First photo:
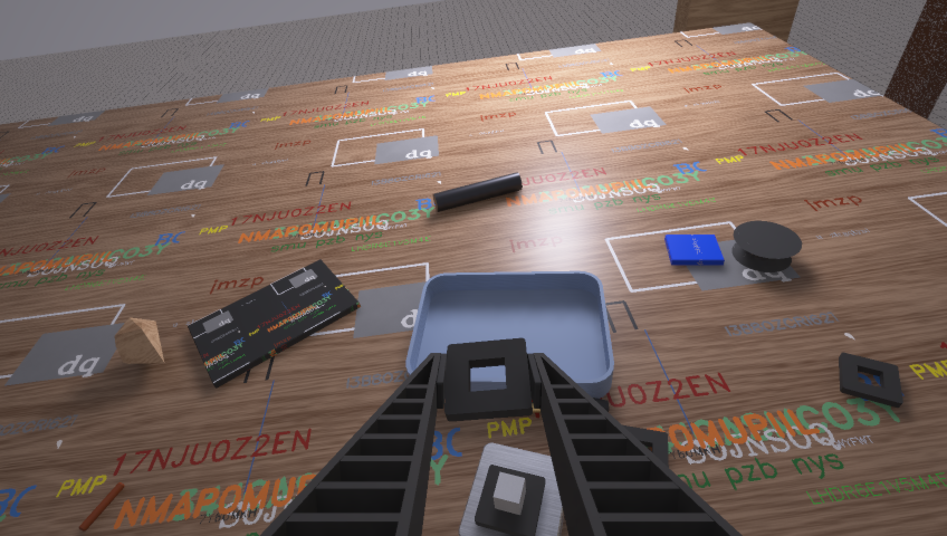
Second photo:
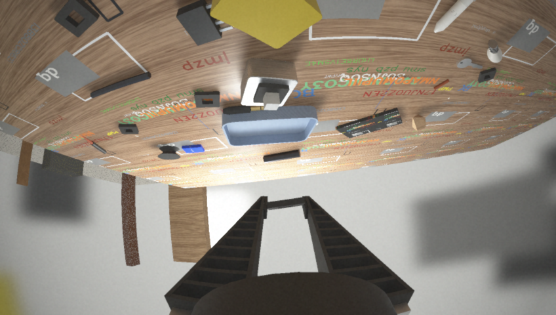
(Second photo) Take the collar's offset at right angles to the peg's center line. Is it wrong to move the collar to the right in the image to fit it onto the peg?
Yes
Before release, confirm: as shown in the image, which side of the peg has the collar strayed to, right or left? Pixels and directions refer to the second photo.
Right
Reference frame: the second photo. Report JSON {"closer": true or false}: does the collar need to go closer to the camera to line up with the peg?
{"closer": false}
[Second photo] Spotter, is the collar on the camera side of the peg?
Yes
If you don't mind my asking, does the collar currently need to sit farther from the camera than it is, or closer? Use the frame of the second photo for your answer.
farther
